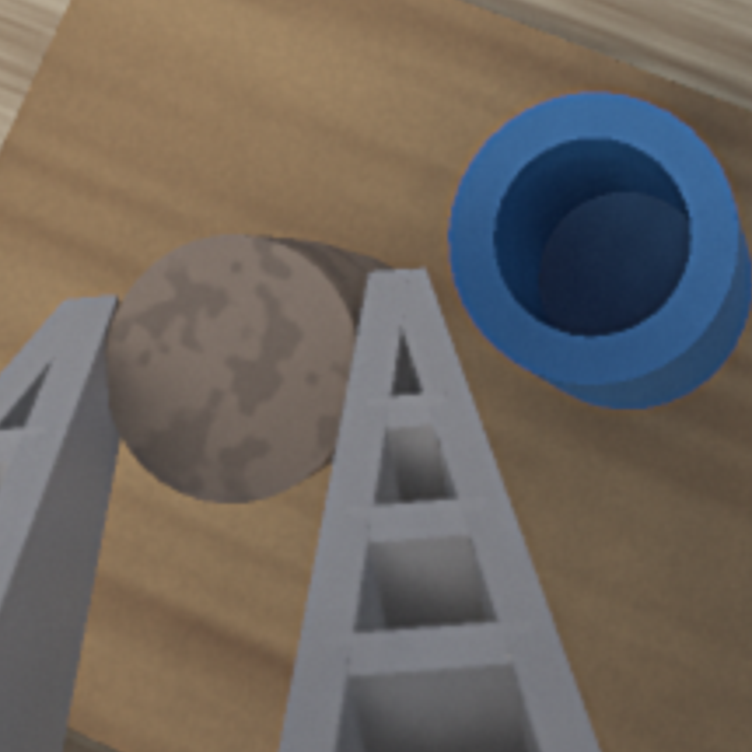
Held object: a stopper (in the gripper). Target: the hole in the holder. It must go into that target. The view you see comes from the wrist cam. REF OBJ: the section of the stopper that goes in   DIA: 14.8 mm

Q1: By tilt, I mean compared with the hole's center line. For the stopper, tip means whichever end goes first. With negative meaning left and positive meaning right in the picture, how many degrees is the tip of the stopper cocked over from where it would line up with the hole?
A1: 2°
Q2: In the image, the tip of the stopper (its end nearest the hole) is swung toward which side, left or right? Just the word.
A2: right
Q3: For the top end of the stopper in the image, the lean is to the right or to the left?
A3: left
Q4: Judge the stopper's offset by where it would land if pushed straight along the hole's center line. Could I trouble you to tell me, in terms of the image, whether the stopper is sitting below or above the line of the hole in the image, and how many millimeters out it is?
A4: Below, 9.0 mm
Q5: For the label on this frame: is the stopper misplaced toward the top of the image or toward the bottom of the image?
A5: Bottom
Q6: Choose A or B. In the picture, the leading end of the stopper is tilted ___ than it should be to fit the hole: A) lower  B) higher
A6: B
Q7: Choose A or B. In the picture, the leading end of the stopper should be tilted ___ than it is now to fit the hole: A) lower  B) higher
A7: A
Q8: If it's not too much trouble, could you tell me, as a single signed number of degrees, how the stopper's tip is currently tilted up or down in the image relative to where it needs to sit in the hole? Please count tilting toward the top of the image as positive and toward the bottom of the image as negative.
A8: +8°
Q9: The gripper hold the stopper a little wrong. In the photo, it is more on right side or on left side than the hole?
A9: Left side
